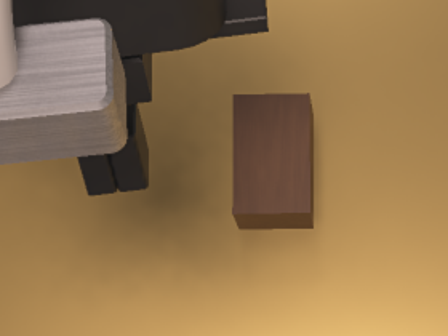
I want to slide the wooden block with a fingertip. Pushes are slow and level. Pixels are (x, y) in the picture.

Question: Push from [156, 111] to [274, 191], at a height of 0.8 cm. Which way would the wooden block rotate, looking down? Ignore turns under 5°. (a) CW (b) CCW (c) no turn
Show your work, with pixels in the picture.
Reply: In the picture, it goes mostly right.
The center of mass is at [273, 162].
The push's line passes below the center of mass.
Pushing right, below the center of mass, turns it counterclockwise.
Answer: b
